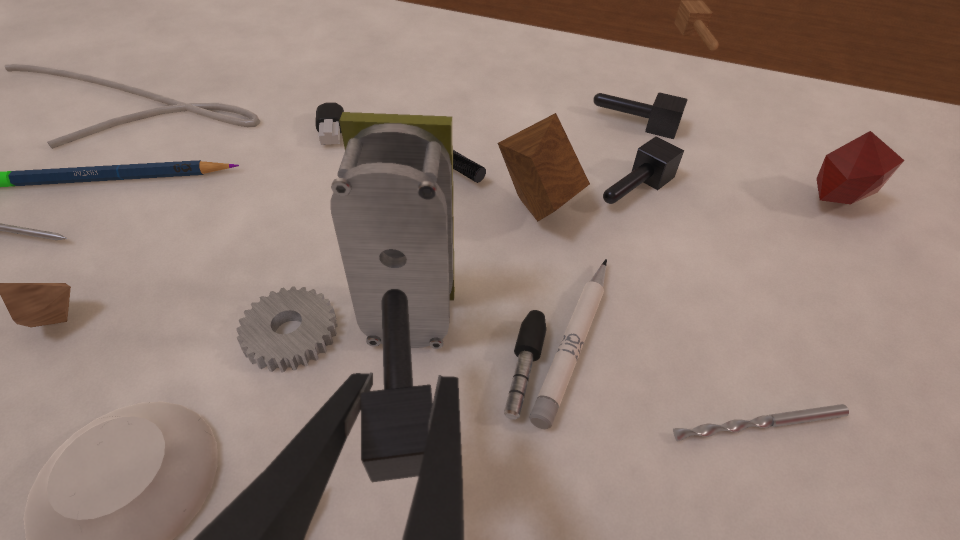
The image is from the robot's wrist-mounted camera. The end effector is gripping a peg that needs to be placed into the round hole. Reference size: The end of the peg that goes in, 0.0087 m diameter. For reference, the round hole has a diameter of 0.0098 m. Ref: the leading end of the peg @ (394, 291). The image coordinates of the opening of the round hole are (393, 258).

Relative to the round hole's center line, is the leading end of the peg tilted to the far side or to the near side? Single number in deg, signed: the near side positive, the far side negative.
4

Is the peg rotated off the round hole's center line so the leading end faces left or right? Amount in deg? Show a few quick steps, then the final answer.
Leading end at (394, 291)
50 mm back along its center line: (400, 435)
If it were straight, that would be at (369, 429)
The difference has a component of 32.7 px right
At about 3.62 px/mm, that's 32.7 / 3.62 = 9.0 mm
Its rear end leans asin(9.0 / 50) = 10° that way, so its leading end points left
=> 10 deg left

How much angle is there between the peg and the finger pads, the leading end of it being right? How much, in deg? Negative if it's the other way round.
-9

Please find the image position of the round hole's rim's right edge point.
(406, 261)

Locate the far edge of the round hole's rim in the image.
(391, 267)

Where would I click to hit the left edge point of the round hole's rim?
(379, 256)

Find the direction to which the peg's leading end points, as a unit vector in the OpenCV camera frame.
[-0.14, -0.79, 0.59]

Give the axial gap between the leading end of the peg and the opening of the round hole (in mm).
14.8

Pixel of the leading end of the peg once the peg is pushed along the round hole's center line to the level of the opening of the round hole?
(400, 259)
